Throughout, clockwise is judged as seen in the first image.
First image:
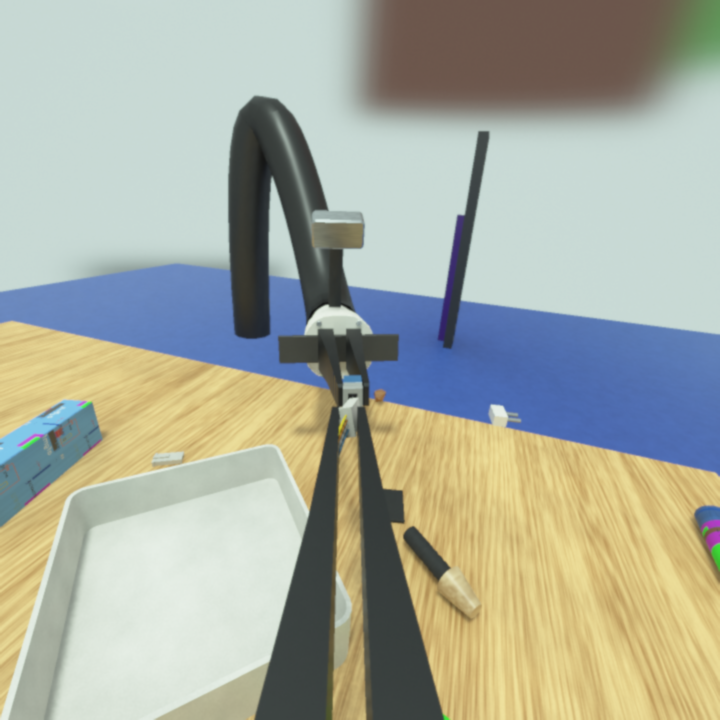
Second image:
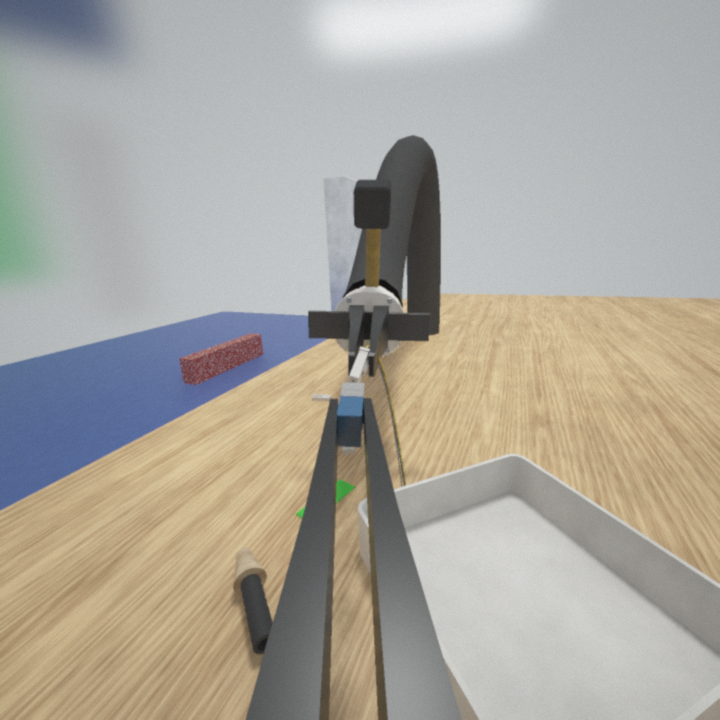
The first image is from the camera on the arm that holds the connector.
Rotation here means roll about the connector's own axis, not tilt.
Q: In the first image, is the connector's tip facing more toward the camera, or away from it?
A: away

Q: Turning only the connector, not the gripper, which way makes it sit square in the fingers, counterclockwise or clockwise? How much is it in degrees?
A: 10° clockwise

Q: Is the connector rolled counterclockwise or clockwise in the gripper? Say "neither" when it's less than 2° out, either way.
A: counterclockwise
